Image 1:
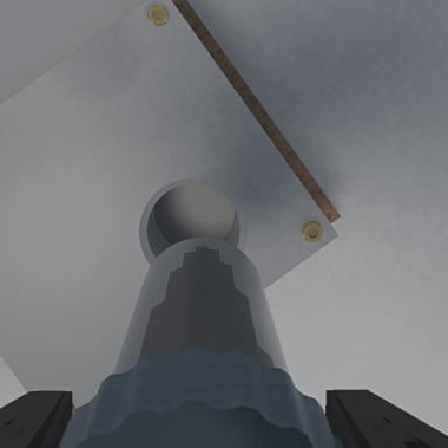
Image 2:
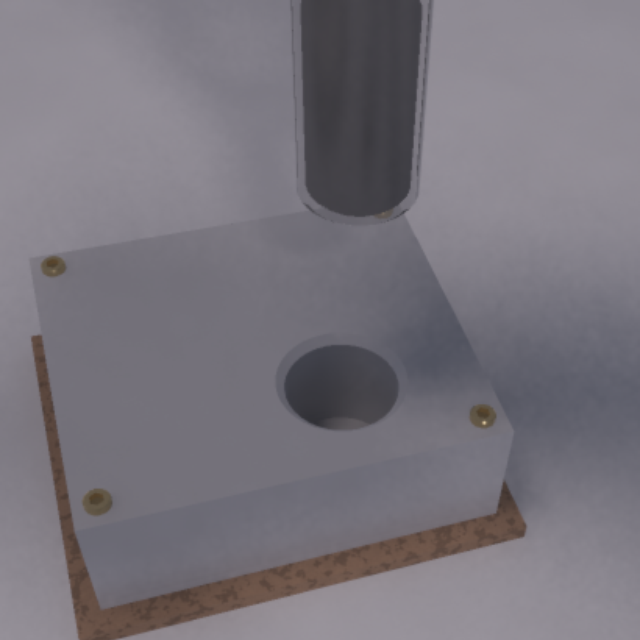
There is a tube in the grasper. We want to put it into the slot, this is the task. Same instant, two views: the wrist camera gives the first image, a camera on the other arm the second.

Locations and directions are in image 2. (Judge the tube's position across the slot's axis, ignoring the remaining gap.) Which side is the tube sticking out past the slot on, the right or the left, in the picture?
right
